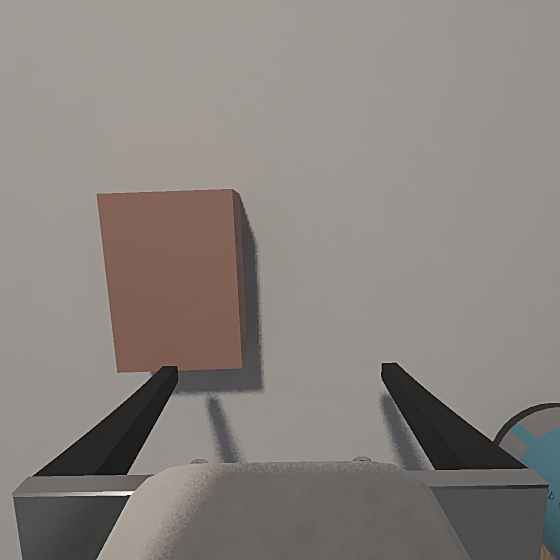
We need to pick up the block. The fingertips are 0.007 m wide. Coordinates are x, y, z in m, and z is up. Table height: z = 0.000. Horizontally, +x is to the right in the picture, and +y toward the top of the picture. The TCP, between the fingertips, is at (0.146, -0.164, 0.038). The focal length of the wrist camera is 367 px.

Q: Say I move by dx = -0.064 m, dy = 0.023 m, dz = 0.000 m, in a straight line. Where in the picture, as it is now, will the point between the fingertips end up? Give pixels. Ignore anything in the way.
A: (128, 319)

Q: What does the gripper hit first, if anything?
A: Nothing
